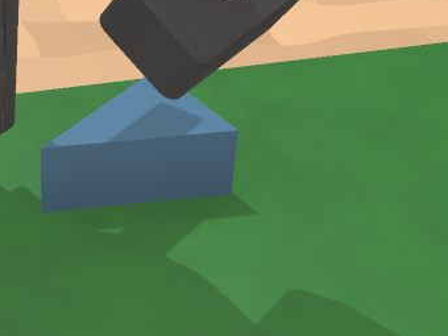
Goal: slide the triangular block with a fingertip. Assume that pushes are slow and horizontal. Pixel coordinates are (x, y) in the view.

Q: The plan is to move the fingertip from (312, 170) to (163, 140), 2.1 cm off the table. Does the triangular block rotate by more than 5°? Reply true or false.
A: false
